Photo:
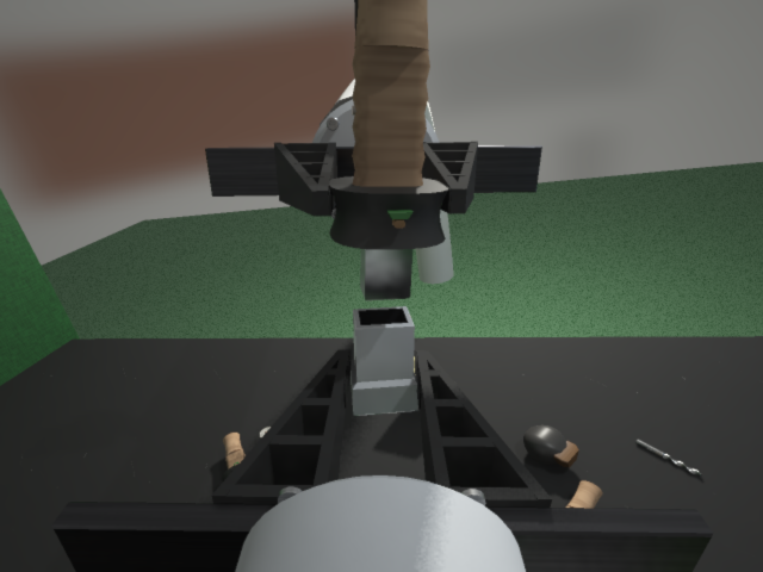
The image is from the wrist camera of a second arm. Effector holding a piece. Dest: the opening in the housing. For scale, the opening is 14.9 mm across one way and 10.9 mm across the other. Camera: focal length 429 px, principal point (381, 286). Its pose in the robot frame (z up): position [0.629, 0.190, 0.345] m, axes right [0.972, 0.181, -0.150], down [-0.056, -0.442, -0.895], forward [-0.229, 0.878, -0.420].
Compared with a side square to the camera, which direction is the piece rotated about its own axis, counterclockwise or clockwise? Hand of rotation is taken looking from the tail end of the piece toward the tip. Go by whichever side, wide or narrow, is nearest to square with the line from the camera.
Counterclockwise

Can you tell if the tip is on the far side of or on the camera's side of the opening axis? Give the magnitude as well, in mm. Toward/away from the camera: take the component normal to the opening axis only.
6 mm to the camera's side

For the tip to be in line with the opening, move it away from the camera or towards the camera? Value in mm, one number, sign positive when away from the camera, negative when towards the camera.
+6

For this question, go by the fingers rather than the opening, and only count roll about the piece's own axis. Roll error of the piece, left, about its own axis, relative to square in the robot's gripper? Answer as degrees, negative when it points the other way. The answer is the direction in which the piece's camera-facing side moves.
-7

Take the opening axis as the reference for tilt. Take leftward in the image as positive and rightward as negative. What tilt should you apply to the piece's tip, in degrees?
-2°

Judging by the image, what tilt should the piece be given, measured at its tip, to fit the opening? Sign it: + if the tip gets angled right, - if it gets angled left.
2°

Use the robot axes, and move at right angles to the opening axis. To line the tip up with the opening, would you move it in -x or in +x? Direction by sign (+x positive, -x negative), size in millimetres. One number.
-2

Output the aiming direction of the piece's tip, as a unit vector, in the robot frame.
[-0.16, -0.09, -0.98]

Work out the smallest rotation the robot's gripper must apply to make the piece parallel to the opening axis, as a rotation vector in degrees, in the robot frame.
[0, -1, 0]

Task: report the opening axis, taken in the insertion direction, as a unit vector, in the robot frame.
[-0.13, -0.08, -0.99]

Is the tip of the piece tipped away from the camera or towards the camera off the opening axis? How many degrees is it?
0°

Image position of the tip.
(384, 293)

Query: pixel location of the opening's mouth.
(382, 316)

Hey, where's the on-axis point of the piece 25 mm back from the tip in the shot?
(387, 210)

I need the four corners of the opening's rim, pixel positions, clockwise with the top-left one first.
(358, 310), (402, 308), (408, 322), (360, 325)

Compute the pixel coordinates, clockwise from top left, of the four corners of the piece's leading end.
(361, 289), (401, 287), (409, 298), (365, 300)

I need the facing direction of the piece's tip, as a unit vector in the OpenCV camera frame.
[-0.02, 0.93, 0.37]

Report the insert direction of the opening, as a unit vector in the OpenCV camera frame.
[0.00, 0.93, 0.37]

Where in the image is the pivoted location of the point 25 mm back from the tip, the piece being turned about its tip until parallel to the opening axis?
(384, 210)

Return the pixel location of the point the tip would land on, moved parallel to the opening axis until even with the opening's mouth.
(384, 325)
